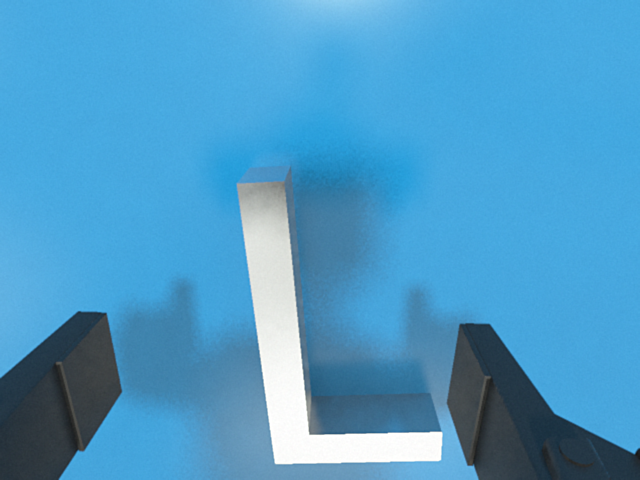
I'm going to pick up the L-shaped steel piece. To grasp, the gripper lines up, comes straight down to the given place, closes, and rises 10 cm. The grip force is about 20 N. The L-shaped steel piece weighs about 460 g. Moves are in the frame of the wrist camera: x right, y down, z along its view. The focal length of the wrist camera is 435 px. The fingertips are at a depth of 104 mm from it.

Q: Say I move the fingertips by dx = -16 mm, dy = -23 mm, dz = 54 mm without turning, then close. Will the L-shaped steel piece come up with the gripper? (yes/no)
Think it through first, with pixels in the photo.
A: Open fingertips: (142, 251) and (363, 257)
Their height above the table: 11 mm
Way in: clear.
The fingers overlap it by 11 mm from their tips.
Width at the pads: 18 mm
Once gripped, the pads press on it head-on.
Weight: about 460 g
Center of mass: (312, 358), 48 mm horizontally from the middle of where it's gripped
The pads can hold that.
Answer: yes
